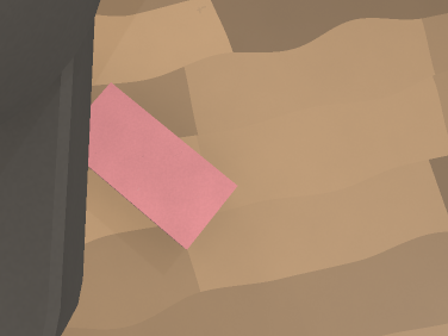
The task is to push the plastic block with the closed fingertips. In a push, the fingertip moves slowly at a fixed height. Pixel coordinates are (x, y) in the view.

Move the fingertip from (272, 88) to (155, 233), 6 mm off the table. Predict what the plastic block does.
It slides, and turns clockwise by about 55° (seen from above).
